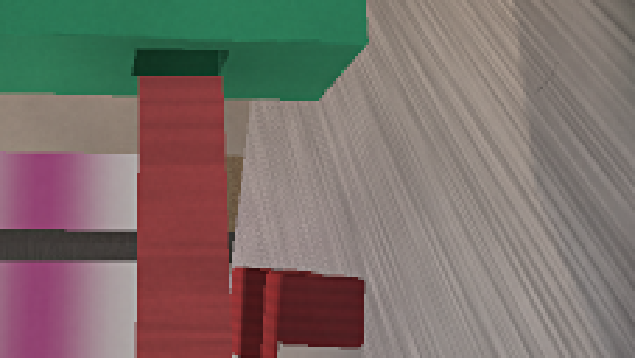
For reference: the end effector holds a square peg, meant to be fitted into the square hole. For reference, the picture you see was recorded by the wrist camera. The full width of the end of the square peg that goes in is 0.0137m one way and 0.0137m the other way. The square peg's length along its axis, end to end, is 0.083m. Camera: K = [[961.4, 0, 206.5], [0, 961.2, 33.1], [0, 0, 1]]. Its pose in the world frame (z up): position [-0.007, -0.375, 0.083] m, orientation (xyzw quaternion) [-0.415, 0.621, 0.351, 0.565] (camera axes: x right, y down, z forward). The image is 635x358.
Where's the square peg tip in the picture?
(179, 91)
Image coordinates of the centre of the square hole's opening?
(179, 63)
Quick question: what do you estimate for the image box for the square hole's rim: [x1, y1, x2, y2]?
[132, 48, 229, 77]
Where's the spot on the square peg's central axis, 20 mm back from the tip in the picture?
(181, 205)
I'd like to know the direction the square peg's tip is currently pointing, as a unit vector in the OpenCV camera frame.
[-0.03, -0.88, 0.47]
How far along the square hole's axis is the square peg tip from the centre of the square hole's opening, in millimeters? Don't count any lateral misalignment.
6 mm
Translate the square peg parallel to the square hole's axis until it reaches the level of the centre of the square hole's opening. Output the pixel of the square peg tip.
(179, 60)
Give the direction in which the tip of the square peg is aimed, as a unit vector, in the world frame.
[1.00, 0.07, 0.00]
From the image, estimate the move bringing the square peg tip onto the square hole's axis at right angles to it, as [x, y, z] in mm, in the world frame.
[0.2, 1.9, -0.1]
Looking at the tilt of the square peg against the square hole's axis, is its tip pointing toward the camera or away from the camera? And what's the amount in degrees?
9° away
